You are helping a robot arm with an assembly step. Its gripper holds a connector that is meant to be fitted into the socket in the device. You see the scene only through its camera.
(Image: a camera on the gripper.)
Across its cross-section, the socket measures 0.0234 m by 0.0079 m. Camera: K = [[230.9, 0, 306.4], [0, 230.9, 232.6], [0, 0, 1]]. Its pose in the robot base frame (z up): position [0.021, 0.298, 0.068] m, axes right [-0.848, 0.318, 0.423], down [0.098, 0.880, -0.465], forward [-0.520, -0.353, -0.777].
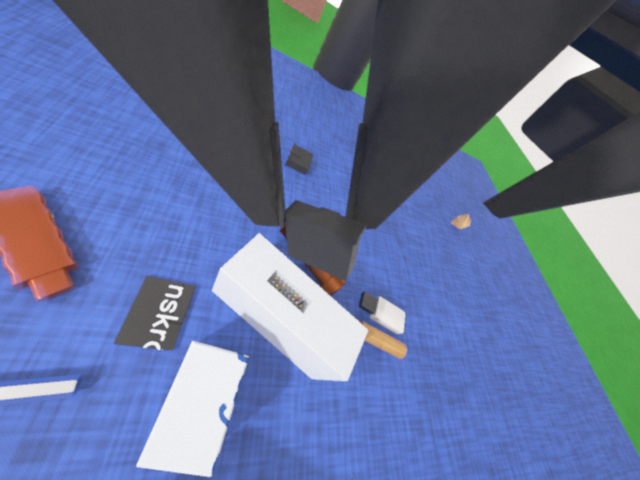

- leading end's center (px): (320, 261)
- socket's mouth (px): (289, 291)
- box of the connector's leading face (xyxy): [288, 243, 354, 282]
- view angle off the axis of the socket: 26 degrees
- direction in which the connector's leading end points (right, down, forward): [0.00, 0.73, 0.69]
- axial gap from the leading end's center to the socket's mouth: 34.7 mm
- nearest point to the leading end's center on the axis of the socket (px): (324, 265)
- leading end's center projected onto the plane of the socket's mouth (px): (286, 288)
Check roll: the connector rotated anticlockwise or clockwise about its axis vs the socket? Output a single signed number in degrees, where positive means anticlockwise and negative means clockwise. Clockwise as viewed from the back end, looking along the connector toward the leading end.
1
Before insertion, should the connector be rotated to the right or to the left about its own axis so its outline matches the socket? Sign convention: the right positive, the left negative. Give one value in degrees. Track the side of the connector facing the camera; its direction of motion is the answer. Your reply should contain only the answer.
-1
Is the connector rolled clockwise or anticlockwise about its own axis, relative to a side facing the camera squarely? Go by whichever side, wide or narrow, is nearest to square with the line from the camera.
clockwise
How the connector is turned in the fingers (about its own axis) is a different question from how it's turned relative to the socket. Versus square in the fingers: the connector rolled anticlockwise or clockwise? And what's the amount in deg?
clockwise, 27 degrees
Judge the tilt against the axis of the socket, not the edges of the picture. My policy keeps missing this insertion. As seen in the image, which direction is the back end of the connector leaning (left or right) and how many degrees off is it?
Left, 24 degrees
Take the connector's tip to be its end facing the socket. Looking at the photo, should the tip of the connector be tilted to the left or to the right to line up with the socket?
To the left.
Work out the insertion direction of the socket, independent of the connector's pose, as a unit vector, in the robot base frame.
[0.00, 0.00, -1.00]
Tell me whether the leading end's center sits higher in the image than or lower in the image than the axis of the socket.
higher
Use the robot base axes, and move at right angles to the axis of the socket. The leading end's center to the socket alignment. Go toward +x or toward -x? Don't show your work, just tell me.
-x
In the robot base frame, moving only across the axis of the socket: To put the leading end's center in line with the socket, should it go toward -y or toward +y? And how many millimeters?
+y, 1.8 mm
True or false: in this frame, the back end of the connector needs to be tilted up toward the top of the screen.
False
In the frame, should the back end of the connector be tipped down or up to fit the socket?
down
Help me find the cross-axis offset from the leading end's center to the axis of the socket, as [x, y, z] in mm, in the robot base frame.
[-1.1, 1.8, 0.0]
